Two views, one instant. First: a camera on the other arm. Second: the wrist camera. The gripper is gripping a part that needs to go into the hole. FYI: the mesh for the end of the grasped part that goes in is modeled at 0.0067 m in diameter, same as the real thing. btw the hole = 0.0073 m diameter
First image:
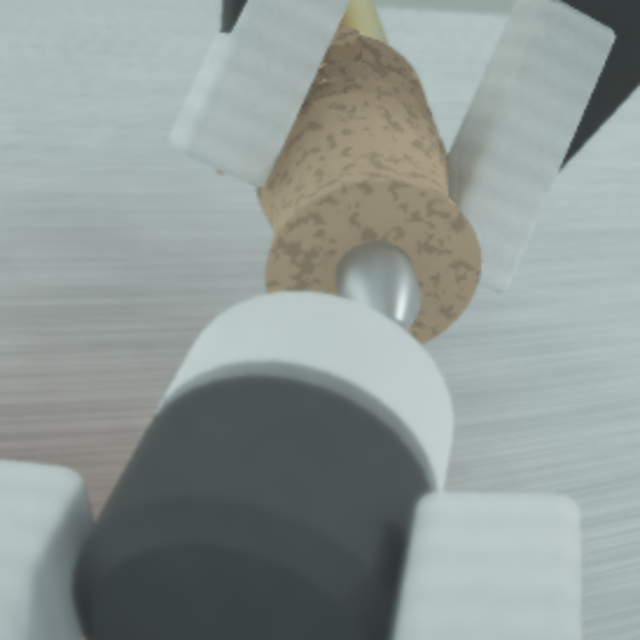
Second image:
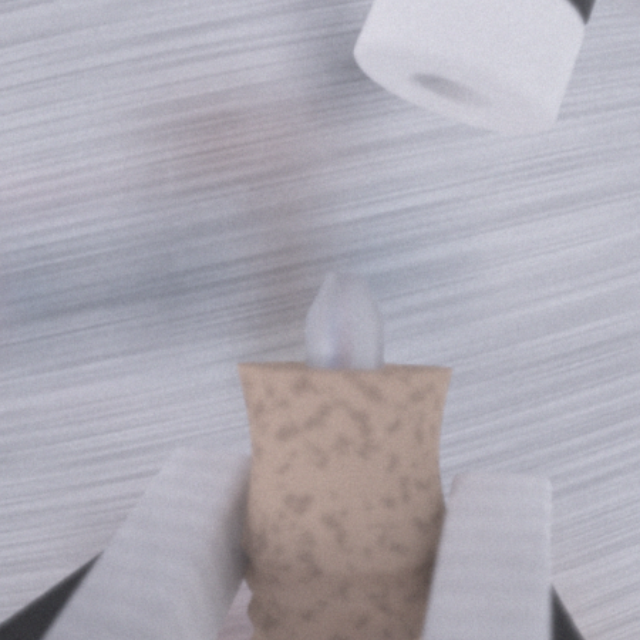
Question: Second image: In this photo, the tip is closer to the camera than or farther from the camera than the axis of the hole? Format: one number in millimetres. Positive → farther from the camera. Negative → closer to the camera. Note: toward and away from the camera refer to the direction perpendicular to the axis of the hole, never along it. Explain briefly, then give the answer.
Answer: The second image: tip at (345, 274), hole at (451, 94)
The first image: tip at (387, 331), hole at (316, 409)
Let g be the gap along the axis, d the offset away from the second image's camera, and s the offset to the right in the second image
s ≈ -3.2 mm
In the second image it looks 17.6 mm out along the axis: 0.97 g + 0.26 d + 0.01 s = 17.6
In the first image it looks 7.8 mm out along the axis: 0.58 g - 0.82 d - 0.02 s = 7.8
Solving: g = 17.4 mm, d = 2.9 mm
Final answer: 2.9
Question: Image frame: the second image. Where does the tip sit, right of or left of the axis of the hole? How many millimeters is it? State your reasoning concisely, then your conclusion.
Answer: Tip at (345, 274), hole at (451, 94)
Gap along the axis ≈ 17.5 mm
Pushed straight in, it lands at (414, 89)
Its miss has a component of 35.8 px left
Scale that way ≈ 11.35 px/mm
Offset = 35.8 / 11.35 = 3.2 mm
Final answer: Left, 3.2 mm
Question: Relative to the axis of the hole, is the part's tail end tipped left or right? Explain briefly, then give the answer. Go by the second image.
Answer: Tip at (345, 274)
30 mm back along its center line: (351, 610)
If it were straight, that would be at (245, 584)
The difference has a component of 107.8 px right
At about 11.36 px/mm, that's 107.8 / 11.36 = 9.5 mm
Its tail end leans asin(9.5 / 30) = 18° that way, so its tip points left
Final answer: Right
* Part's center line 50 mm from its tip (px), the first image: (326, 55)
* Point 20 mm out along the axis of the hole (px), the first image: (365, 274)
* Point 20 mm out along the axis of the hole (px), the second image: (370, 315)
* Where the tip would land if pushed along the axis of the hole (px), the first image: (350, 456)
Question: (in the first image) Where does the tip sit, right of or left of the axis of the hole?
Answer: Right
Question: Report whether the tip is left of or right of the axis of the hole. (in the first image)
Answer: Right
